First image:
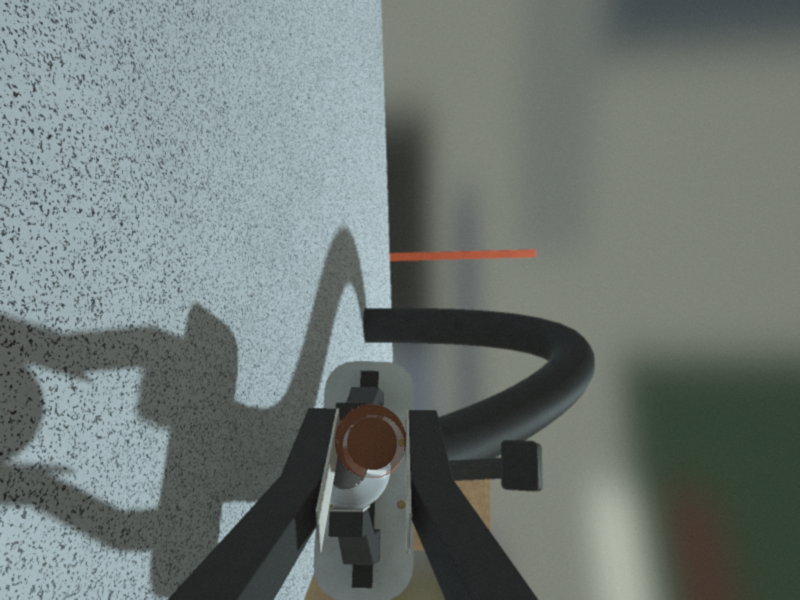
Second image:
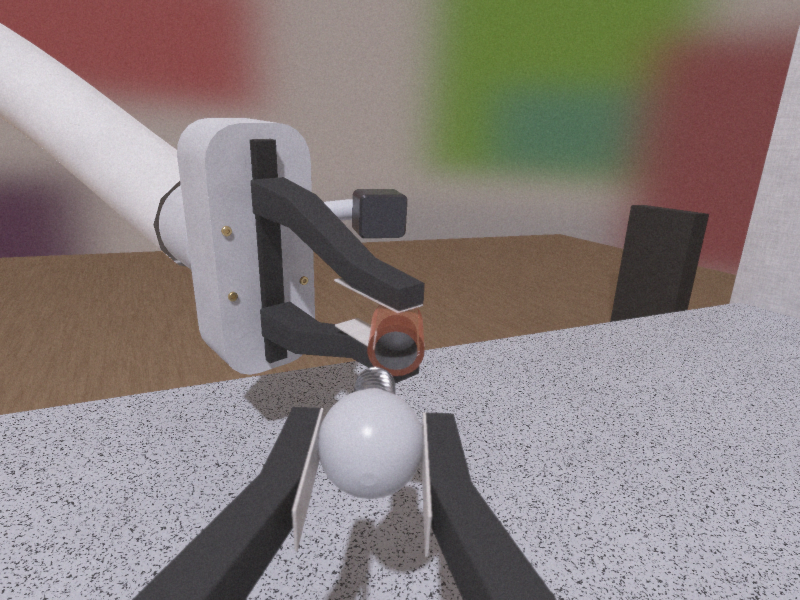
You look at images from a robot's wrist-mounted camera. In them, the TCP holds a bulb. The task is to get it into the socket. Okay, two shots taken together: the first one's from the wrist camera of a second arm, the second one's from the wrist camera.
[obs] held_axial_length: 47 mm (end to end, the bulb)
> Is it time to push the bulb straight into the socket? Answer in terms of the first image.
No. Move the bulb 9.8 mm to the right and 6.5 mm toward the top of the picture. Then guide it straight in.
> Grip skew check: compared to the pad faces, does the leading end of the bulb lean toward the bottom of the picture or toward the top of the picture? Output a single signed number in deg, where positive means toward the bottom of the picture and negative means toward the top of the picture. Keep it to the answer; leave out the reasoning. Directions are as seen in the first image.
1
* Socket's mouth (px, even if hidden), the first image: (373, 445)
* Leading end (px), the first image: (344, 467)
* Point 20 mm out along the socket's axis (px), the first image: (375, 449)
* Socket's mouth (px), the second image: (396, 351)
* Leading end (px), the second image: (375, 383)
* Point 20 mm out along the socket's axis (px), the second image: (394, 381)
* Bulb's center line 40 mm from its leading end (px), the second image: (369, 462)
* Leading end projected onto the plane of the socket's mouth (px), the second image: (376, 374)
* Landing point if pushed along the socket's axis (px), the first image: (342, 466)
